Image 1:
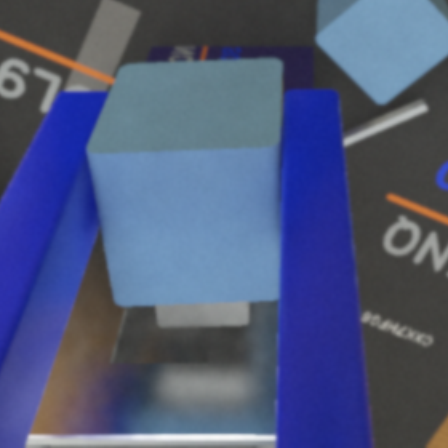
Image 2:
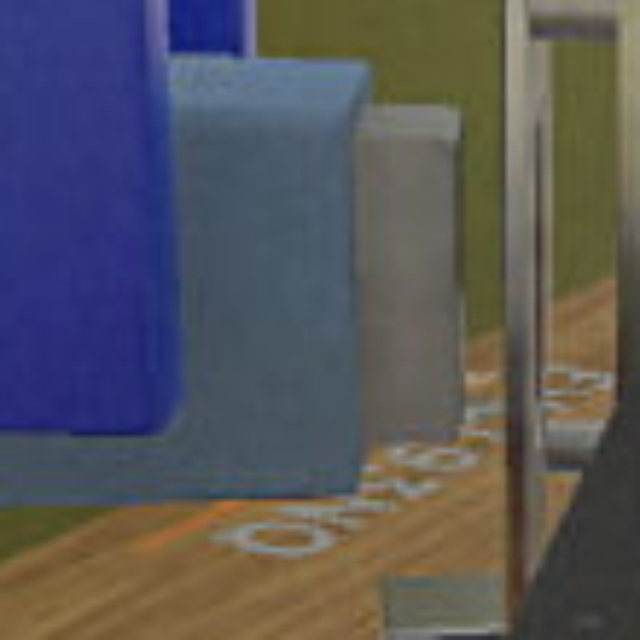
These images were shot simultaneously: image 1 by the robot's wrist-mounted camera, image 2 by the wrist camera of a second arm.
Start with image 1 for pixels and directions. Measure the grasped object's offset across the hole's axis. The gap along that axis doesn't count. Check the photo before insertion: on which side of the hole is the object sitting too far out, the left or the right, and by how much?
The right, 8.2 mm

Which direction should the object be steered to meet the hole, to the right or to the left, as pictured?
It should be steered to the left.

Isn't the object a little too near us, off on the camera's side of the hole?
No

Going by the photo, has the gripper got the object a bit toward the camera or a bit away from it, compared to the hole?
A bit away from the camera, 0.9 mm.

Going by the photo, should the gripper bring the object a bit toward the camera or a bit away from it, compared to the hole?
A bit toward the camera, 0.9 mm.

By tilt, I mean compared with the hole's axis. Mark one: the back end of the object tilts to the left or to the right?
left

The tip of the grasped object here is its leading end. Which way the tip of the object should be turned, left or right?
It should be turned to the left.
